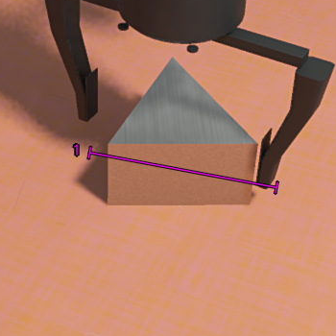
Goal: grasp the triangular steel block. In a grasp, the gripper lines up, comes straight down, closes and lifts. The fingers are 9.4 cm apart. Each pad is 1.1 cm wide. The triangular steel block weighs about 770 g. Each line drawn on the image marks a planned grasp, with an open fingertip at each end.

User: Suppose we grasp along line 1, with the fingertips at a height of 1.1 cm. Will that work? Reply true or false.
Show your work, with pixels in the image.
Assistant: Open fingertips: (89, 152) and (276, 187)
Way in: clear.
The fingers overlap it by 2.7 cm from their tips.
Width at the pads: 6.3 cm
Once gripped, the pads press on it about 5° from head-on.
Weight: about 770 g
Center of mass: (177, 143), 1.5 cm horizontally from the middle of where it's gripped
The pads can hold that.
Answer: true
